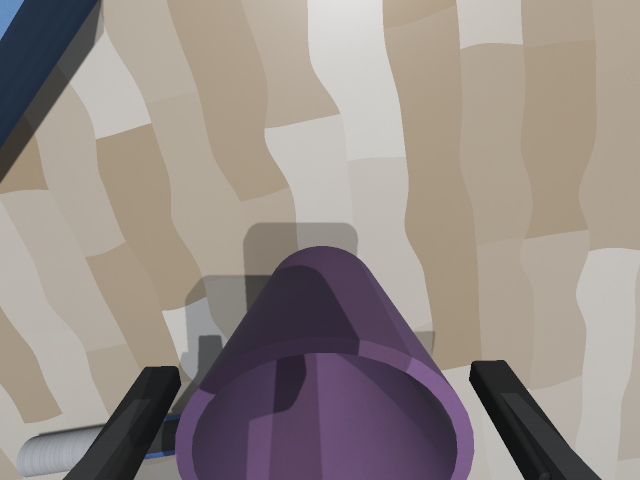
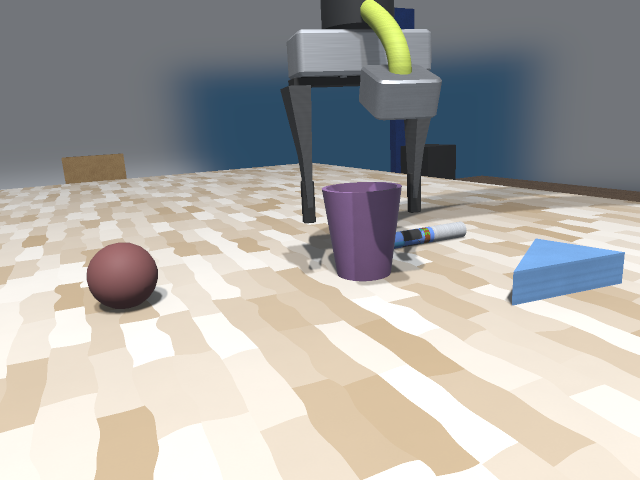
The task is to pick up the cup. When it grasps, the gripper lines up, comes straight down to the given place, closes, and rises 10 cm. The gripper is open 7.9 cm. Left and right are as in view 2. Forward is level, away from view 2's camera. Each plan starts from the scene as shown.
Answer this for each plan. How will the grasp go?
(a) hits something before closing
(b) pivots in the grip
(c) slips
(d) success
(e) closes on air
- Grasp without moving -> d
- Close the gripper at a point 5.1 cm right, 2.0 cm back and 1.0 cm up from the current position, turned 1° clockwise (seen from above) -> a
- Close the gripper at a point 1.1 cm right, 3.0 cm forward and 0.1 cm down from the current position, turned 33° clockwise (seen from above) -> c
